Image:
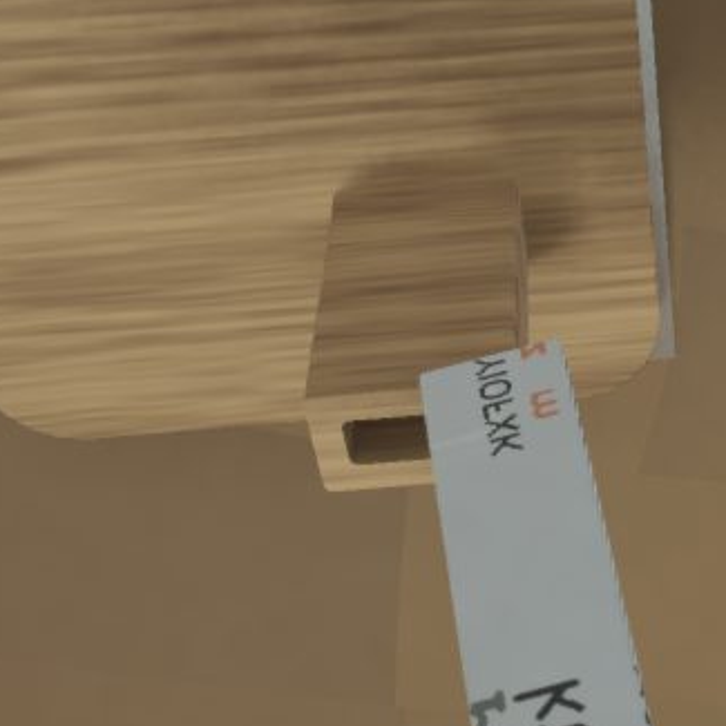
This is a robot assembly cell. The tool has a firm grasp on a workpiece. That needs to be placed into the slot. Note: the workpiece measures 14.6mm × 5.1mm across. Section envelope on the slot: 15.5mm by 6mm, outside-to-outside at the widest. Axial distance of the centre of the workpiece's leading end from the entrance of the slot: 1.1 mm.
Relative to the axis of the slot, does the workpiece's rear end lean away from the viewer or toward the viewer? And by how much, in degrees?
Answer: away, 5°
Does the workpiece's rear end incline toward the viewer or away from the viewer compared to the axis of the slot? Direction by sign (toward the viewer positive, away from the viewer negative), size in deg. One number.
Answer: -5
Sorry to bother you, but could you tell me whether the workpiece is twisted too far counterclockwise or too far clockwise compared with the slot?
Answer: Counterclockwise
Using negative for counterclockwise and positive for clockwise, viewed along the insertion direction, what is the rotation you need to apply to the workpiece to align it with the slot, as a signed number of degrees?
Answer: +8°
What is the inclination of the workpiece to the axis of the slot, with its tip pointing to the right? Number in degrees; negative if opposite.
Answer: -8
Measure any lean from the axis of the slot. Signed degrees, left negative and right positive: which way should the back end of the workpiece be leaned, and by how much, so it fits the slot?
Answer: -8°
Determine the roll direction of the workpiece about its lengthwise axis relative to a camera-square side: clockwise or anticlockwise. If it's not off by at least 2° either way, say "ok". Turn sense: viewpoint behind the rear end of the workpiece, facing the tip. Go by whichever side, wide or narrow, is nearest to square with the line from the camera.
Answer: anticlockwise
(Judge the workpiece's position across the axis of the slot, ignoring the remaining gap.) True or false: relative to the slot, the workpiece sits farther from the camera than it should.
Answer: False
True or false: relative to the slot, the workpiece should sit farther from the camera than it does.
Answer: True
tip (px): (493, 368)
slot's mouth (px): (419, 437)
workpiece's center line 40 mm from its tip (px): (552, 672)
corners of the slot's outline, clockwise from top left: (340, 421), (489, 409), (496, 453), (350, 465)
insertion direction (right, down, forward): [-0.09, -0.68, 0.73]
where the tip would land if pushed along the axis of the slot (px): (493, 362)
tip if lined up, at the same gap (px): (418, 444)
